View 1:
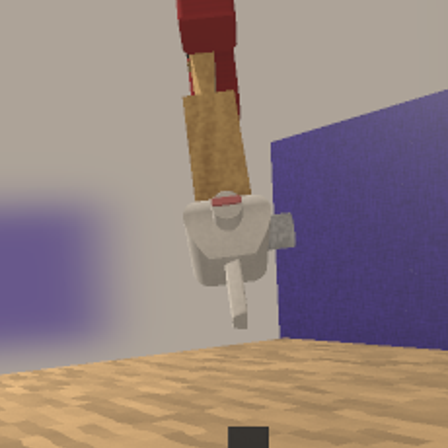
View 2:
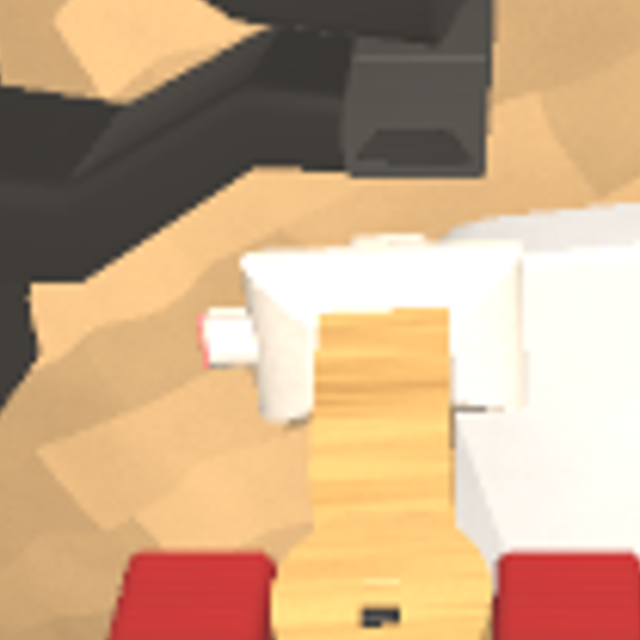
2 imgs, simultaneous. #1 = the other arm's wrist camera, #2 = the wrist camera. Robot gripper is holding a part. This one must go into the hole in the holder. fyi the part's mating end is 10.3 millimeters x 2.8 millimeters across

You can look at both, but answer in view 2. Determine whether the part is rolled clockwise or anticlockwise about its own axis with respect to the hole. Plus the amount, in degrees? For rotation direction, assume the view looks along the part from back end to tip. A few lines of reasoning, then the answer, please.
Across its tip, its midline runs from x=338, y=250 to x=439, y=245
Matched to the hole, that would run from x=338, y=249 to x=439, y=246
So it's rolled about 1° anticlockwise
Answer: 1° anticlockwise
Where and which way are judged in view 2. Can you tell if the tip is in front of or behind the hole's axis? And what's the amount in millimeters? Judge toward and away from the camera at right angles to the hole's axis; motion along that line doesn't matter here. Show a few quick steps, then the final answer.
View 2: tip at x=388, y=247, hole at x=413, y=148
View 1: tip at x=240, y=322, hole at x=248, y=430
Let g be the gap along the axis, d the offset away from view 2's camera, and s the offset to the right in view 2
s ≈ -1.2 mm
In view 2 it looks 9.4 mm out along the axis: 0.53 g + 0.85 d = 9.4
In view 1 it looks 19.7 mm out along the axis: 1.0 g + 0.02 d - 0.09 s = 19.7
Solving: g = 19.6 mm, d = -1.2 mm
Answer: 1.2 mm in front
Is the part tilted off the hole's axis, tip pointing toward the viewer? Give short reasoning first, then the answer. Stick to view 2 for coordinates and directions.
If it were straight, the part would be seen about 35° from end-on
It's seen about 26° from end-on
Its back end leans 35 - 26 = 9° toward the viewer, so its tip points away from the viewer
Answer: no
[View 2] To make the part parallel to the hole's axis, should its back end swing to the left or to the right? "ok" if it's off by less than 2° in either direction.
left
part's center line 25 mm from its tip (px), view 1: x=222, y=201
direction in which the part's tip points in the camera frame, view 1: [0.13, 0.94, -0.31]
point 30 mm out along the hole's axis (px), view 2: x=393, y=327
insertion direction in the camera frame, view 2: [0.02, -0.69, 0.72]
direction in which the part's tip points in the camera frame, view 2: [-0.06, -0.58, 0.81]
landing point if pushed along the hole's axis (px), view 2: x=402, y=135
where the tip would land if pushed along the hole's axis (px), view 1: x=240, y=430
